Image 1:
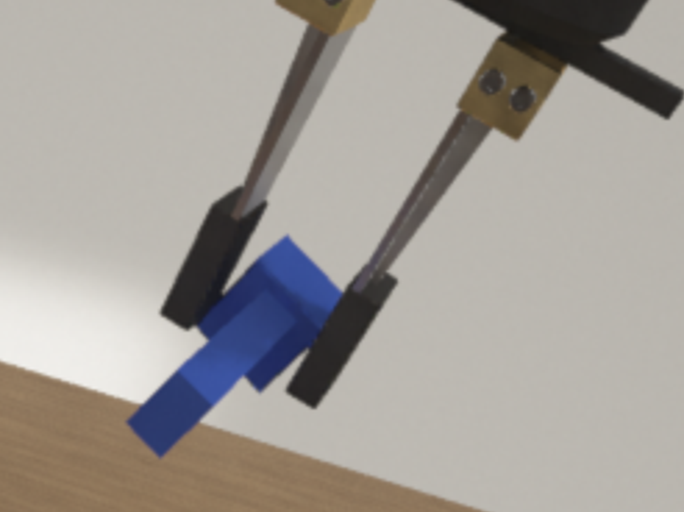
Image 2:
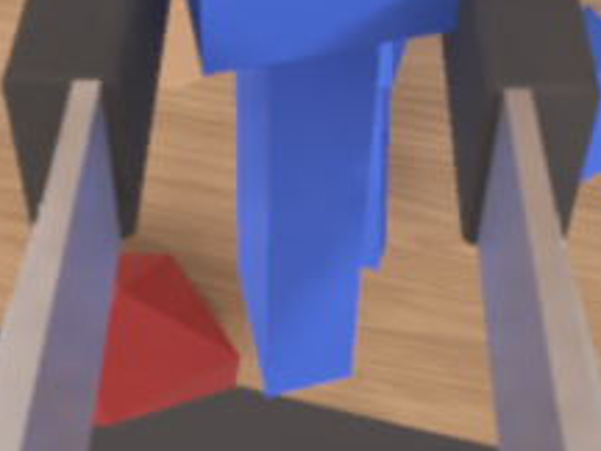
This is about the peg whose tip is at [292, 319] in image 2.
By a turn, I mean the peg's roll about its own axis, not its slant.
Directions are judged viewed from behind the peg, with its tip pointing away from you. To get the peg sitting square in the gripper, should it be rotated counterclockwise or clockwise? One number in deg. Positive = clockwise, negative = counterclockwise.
15
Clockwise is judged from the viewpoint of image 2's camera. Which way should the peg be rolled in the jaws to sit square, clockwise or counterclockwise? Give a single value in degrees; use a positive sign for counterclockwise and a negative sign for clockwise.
-15
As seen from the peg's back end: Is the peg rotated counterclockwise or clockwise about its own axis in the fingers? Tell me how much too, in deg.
counterclockwise, 15°
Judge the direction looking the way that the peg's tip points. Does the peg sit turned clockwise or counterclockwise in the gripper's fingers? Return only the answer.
counterclockwise
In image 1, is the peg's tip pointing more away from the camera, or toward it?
toward
